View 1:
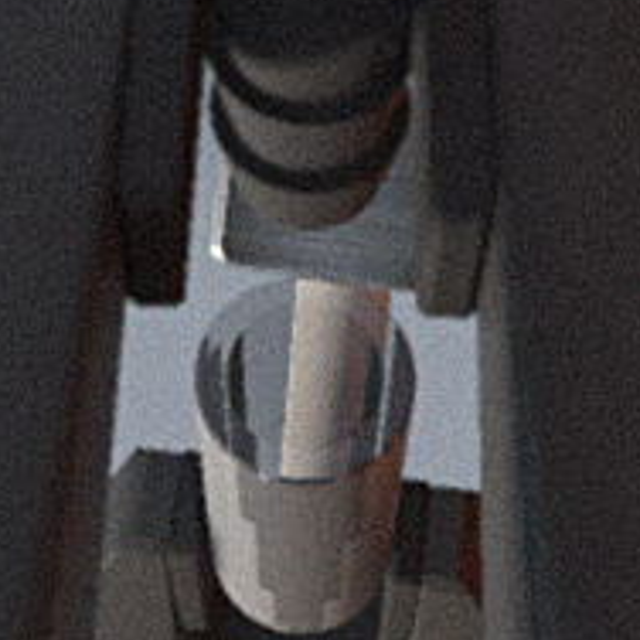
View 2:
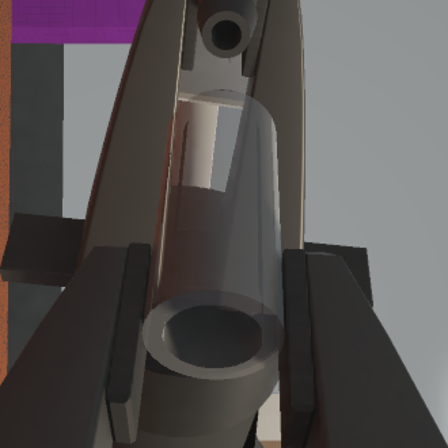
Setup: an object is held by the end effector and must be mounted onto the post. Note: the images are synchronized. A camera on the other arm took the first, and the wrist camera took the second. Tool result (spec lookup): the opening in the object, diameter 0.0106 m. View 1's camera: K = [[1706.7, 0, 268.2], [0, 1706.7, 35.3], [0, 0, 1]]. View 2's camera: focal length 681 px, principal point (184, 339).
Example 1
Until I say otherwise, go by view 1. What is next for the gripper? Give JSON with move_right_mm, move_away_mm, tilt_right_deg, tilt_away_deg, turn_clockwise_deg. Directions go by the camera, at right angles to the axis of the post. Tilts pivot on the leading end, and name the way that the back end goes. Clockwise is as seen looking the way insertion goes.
{"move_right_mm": 0.0, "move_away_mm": 0.0, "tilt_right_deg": 0, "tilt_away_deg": 0, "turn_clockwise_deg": 0}

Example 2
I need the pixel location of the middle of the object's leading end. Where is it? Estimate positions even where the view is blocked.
(305, 374)

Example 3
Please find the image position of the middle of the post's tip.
(308, 164)

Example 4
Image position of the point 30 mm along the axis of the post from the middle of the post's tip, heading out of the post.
(304, 385)

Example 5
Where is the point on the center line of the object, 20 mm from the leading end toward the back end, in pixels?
(302, 478)

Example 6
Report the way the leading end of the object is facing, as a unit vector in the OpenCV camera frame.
[-0.01, -0.56, -0.83]

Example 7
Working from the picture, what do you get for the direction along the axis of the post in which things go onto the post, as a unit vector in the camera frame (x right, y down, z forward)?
[-0.01, -0.56, -0.83]

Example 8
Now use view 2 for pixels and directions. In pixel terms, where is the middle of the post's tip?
(226, 35)

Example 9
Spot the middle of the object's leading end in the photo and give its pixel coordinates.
(221, 137)

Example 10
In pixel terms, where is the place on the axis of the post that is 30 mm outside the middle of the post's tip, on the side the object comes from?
(221, 146)

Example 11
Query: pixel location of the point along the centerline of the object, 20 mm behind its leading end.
(217, 237)

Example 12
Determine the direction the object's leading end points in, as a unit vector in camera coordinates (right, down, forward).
[0.06, -0.78, 0.62]

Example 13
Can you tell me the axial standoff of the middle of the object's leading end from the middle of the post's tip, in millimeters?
28.1

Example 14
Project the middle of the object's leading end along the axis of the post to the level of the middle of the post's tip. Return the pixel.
(225, 35)

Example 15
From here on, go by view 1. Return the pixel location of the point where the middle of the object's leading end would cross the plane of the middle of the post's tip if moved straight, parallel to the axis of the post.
(309, 164)
